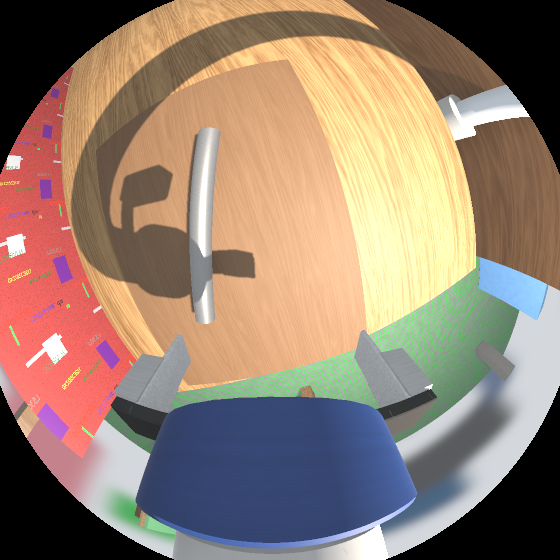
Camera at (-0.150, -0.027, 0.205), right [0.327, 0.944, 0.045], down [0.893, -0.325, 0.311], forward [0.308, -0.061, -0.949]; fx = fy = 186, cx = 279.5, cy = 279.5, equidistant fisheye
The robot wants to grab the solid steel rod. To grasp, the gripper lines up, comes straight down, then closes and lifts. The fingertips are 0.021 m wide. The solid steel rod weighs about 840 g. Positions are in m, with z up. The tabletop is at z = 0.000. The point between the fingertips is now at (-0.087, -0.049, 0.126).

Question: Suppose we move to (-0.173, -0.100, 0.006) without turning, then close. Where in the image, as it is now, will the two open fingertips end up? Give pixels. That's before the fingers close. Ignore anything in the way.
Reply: (165, 230) and (245, 223)

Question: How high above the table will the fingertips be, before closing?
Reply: 0.006 m

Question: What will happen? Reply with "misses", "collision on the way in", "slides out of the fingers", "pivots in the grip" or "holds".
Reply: holds

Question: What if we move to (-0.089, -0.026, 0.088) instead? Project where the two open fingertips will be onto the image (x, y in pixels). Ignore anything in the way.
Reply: (231, 307) and (365, 302)

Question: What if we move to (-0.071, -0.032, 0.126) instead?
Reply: (224, 364) and (382, 352)

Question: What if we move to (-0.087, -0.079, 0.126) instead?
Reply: (155, 355) and (309, 362)

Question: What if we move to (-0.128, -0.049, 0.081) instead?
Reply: (185, 265) and (322, 262)

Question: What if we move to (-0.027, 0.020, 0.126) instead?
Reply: (326, 386) and (431, 360)

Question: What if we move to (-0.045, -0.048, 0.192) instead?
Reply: (205, 484) and (400, 462)

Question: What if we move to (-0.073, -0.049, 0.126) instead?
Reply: (199, 366) and (358, 360)

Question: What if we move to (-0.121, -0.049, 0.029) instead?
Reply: (210, 260) and (310, 257)
